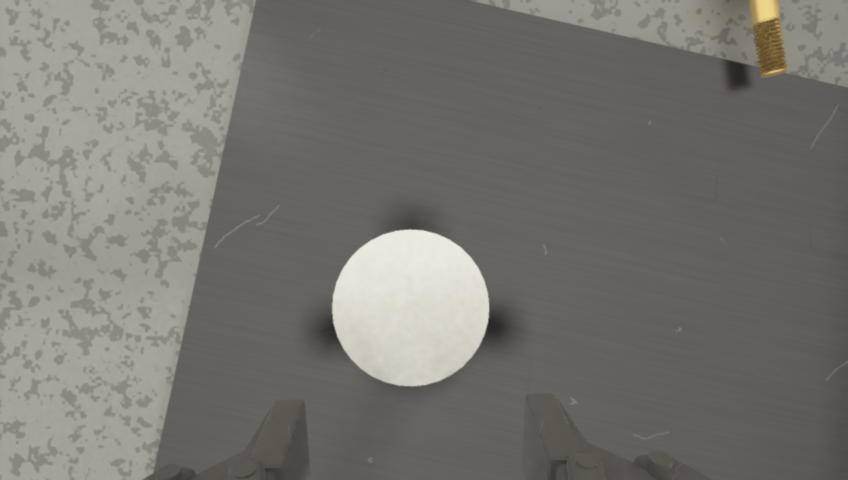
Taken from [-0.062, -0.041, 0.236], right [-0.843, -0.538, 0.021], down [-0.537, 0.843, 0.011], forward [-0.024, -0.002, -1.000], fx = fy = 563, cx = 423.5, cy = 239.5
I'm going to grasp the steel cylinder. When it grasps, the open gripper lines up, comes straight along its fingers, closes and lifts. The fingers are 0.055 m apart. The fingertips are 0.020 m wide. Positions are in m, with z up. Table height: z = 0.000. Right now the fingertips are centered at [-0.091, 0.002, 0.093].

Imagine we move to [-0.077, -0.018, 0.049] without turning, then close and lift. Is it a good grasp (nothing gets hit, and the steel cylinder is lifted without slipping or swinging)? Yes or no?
Yes

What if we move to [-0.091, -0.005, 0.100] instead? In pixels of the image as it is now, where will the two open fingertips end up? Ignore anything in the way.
[318, 425] and [543, 419]

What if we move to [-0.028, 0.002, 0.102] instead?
[74, 312] and [308, 307]

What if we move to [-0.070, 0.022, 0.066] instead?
[229, 426] and [411, 421]

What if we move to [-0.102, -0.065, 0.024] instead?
[461, 239] and [606, 236]

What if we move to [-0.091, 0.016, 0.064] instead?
[299, 444] and [479, 439]

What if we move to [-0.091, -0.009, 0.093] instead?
[329, 404] and [544, 399]
